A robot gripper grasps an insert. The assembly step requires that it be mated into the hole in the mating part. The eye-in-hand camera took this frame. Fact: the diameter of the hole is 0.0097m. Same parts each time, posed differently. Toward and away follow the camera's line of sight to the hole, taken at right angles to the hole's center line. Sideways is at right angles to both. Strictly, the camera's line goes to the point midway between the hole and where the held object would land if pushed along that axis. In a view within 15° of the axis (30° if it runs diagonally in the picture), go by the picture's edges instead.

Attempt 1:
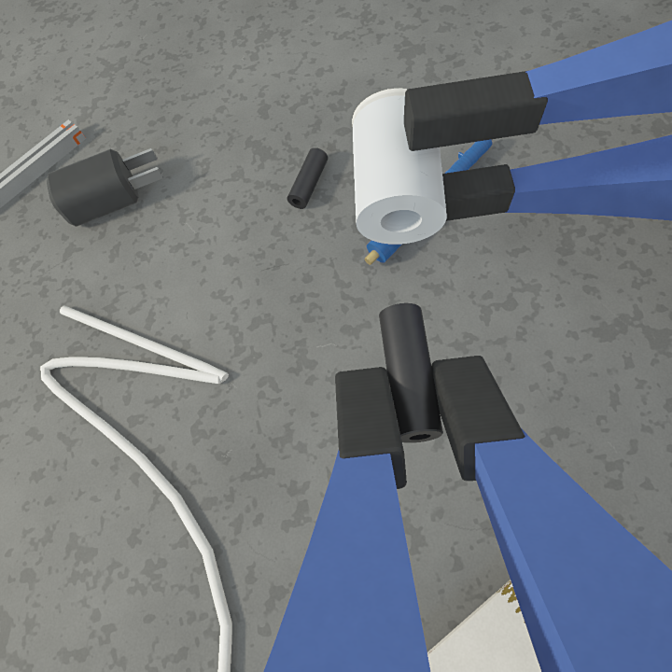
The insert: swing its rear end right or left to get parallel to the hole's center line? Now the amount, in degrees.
left, 5°
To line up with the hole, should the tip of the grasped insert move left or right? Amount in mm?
right, 1.6 mm
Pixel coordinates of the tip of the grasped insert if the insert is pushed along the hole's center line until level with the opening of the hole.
[394, 219]
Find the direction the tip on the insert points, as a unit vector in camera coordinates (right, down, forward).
[-0.09, -0.91, 0.41]

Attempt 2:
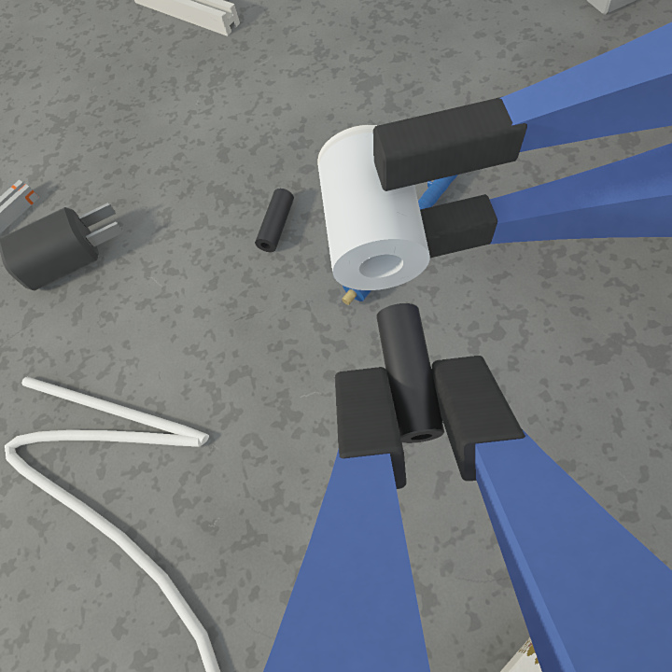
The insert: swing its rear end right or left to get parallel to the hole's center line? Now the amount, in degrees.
left, 1°
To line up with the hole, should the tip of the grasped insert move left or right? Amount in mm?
left, 1.7 mm
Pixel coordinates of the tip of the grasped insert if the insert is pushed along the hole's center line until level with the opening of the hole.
[391, 278]
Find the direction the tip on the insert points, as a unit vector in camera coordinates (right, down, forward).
[-0.13, -0.91, 0.40]

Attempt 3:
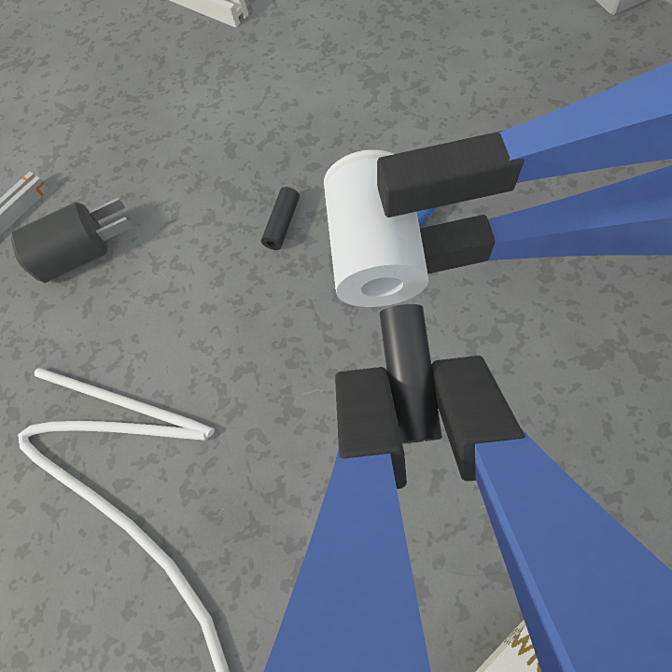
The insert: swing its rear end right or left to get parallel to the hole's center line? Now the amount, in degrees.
right, 1°
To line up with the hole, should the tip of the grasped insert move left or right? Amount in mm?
left, 3.4 mm
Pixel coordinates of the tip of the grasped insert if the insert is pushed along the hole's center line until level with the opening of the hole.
[395, 275]
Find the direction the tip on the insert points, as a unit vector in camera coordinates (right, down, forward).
[-0.11, -0.97, 0.22]

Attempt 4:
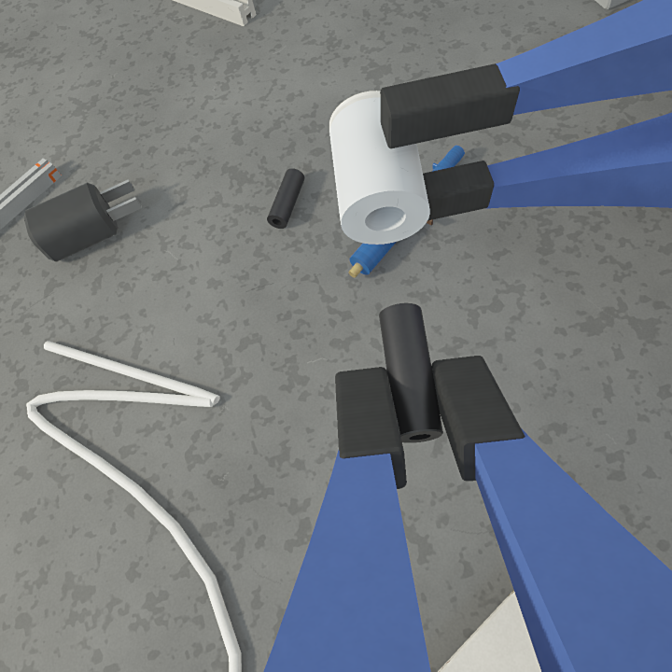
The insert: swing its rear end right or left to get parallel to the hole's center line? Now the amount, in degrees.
0°
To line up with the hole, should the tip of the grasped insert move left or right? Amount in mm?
0.0 mm
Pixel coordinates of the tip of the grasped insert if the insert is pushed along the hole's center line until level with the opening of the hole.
[385, 219]
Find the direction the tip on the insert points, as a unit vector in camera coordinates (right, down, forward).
[-0.09, -0.91, 0.41]

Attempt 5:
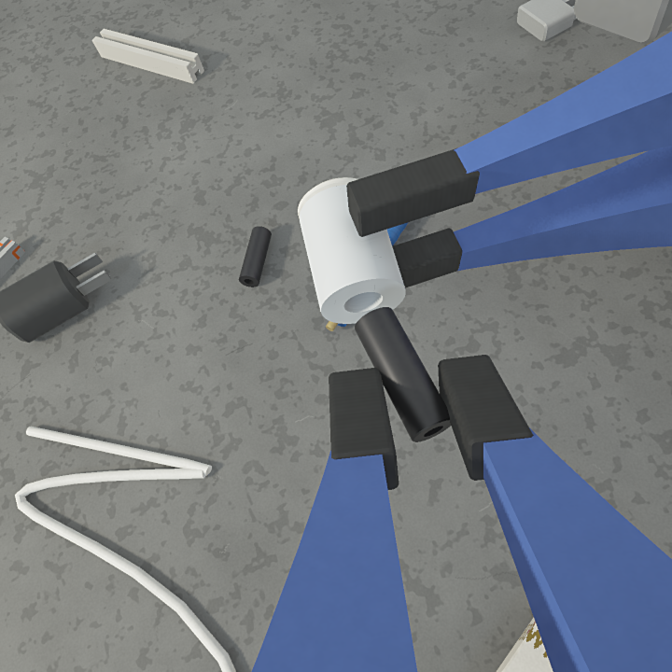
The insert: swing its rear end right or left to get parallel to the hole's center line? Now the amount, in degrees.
left, 12°
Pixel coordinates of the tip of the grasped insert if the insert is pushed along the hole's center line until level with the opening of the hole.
[363, 281]
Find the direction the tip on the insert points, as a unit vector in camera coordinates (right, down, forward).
[-0.40, -0.81, 0.43]

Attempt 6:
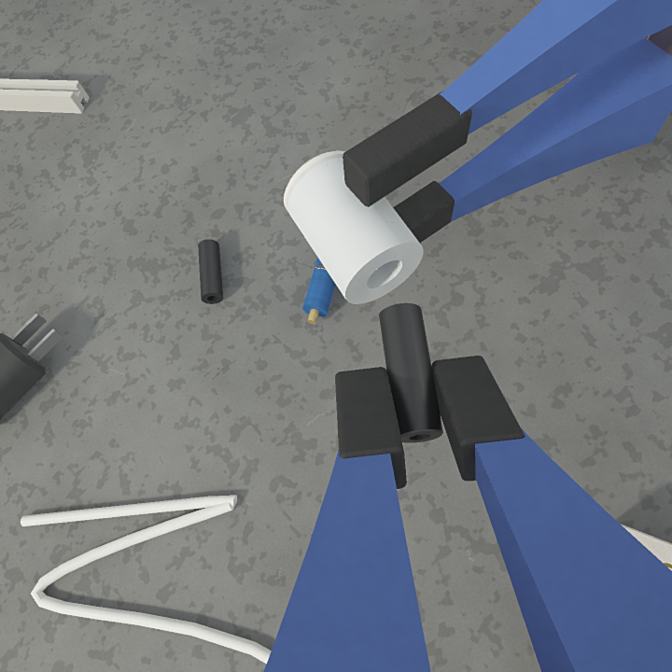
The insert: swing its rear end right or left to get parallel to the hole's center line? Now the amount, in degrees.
right, 23°
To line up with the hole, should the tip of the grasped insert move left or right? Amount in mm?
right, 2.1 mm
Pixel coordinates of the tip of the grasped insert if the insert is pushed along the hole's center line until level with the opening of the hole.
[373, 275]
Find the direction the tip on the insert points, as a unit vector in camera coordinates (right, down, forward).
[-0.09, -0.91, 0.41]

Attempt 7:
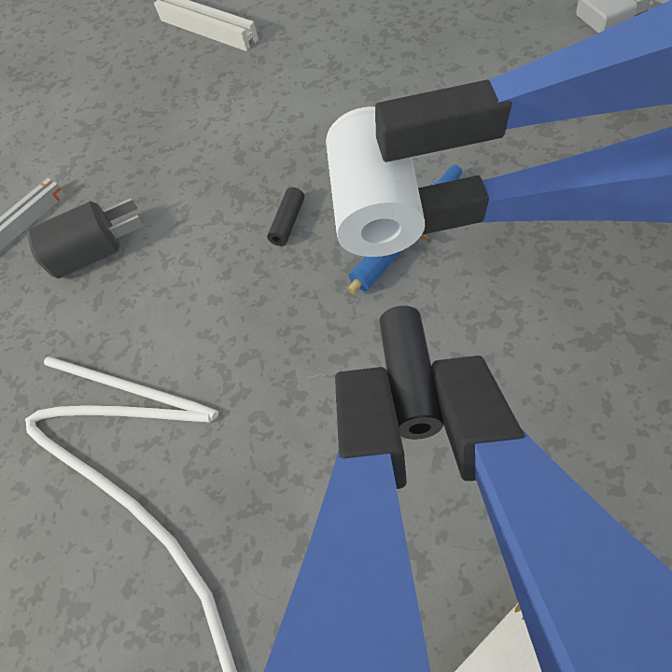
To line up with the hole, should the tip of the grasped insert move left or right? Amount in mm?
left, 1.1 mm
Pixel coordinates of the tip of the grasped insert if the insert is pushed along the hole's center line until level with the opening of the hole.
[386, 235]
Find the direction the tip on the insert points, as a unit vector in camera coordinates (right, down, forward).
[-0.07, -0.79, 0.61]

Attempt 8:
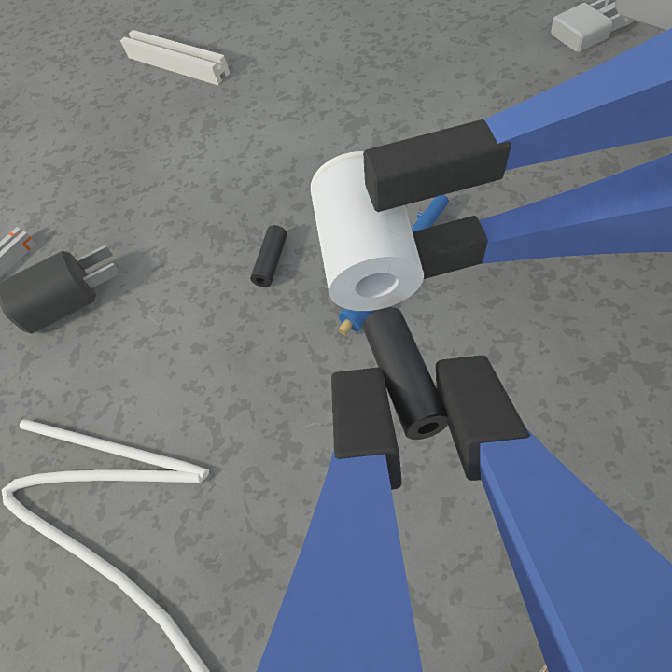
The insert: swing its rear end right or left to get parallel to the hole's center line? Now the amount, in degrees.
left, 8°
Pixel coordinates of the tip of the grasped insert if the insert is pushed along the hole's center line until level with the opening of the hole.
[377, 298]
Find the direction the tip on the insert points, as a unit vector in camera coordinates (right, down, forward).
[-0.27, -0.77, 0.57]
